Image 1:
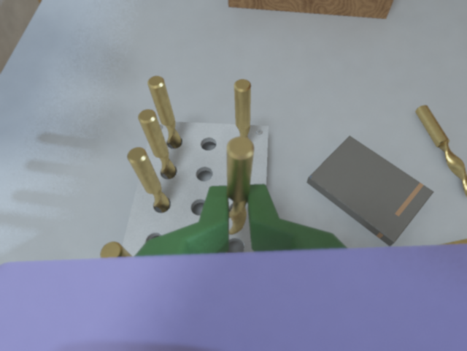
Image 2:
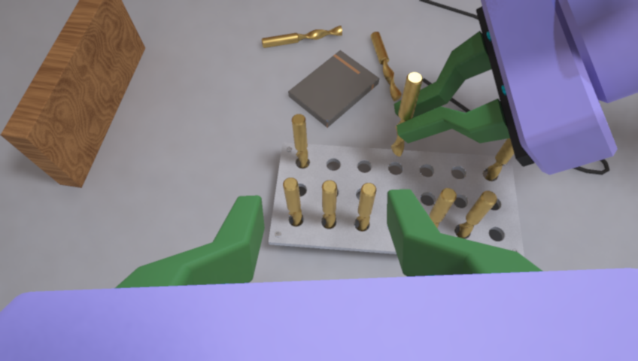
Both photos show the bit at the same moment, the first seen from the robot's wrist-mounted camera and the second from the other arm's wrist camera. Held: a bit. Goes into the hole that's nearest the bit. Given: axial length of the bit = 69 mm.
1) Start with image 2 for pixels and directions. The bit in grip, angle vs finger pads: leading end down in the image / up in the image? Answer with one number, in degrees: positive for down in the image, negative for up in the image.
2
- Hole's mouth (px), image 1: (234, 247)
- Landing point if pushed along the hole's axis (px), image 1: (237, 242)
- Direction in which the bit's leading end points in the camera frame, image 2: [0.01, 0.49, 0.87]
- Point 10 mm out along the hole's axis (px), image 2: (397, 161)
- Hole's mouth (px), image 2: (395, 168)
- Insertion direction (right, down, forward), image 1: [0.03, 0.49, 0.87]
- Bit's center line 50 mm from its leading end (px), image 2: (408, 101)
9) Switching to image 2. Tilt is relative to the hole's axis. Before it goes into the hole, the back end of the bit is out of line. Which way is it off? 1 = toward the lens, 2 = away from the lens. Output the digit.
2
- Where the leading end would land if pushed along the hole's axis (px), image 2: (392, 166)
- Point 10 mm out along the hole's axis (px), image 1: (234, 240)
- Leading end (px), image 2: (396, 151)
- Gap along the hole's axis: 0.020 m
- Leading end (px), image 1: (236, 229)
